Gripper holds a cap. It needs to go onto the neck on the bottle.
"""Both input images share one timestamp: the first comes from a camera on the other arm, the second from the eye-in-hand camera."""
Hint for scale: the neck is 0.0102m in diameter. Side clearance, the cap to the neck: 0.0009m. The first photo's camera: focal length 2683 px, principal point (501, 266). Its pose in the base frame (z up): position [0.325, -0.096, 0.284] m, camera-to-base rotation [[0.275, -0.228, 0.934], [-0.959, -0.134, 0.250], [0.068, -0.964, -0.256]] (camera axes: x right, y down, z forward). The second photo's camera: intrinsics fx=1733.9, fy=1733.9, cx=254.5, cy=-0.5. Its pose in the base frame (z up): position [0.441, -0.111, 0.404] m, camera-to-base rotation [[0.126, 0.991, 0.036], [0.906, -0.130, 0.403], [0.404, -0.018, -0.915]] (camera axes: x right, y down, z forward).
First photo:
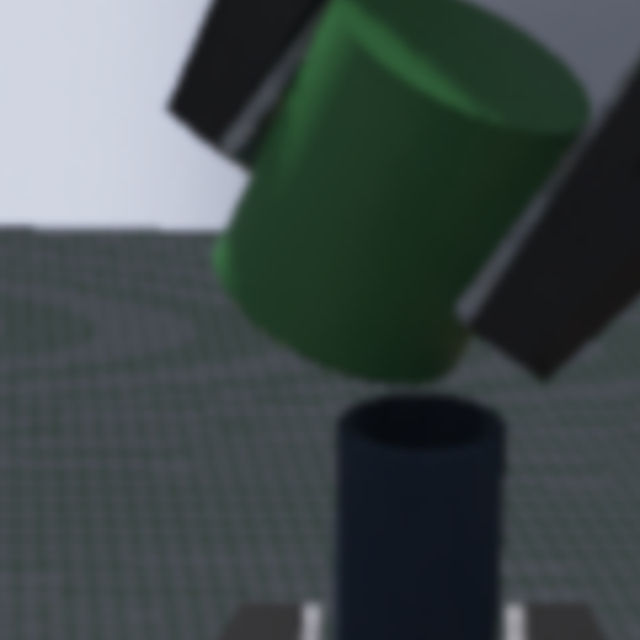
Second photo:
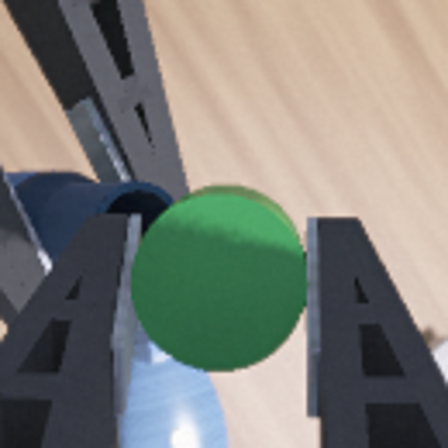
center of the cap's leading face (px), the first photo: (337, 305)
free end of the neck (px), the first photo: (421, 422)
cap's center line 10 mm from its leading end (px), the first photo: (404, 172)
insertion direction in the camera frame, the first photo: [-0.03, 0.94, 0.33]
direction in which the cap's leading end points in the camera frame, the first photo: [-0.43, 0.80, 0.42]
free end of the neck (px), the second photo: (138, 230)
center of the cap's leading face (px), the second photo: (225, 263)
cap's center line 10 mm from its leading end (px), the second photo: (222, 273)
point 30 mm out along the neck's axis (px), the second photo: (254, 235)
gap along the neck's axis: 0.5 cm
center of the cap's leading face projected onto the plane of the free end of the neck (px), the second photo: (207, 261)
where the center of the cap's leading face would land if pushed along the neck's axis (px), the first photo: (336, 379)
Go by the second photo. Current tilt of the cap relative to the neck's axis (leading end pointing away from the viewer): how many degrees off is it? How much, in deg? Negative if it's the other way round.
24
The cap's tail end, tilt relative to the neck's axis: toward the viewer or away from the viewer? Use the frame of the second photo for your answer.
toward
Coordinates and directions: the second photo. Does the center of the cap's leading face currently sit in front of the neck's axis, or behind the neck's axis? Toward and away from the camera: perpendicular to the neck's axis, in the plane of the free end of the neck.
behind
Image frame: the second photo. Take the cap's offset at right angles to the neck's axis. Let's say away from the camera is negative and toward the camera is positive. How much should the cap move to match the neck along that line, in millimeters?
+8 mm
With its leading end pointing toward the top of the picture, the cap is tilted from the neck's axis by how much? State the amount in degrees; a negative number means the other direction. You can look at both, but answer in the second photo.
5
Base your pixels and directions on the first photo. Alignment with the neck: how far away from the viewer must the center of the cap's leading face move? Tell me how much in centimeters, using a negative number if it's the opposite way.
-0.7
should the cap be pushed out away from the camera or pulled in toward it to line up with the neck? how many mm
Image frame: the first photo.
pulled in toward the camera, 7 mm
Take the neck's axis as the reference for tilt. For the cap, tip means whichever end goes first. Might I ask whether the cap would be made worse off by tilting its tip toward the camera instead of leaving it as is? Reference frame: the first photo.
No
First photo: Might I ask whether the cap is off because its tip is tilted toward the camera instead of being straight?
No
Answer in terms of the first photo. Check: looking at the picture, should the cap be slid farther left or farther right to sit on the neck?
Farther right
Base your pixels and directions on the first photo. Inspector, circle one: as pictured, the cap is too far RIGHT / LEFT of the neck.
Left
